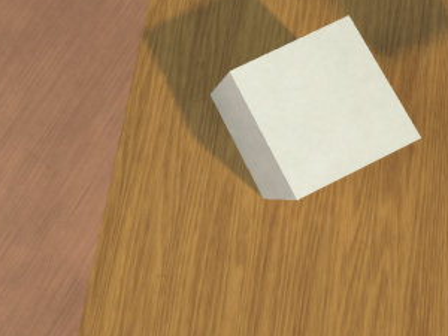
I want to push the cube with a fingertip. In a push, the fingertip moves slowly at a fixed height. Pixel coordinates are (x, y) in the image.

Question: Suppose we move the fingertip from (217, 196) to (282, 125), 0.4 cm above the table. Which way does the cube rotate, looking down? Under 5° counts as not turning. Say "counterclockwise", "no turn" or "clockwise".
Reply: no turn
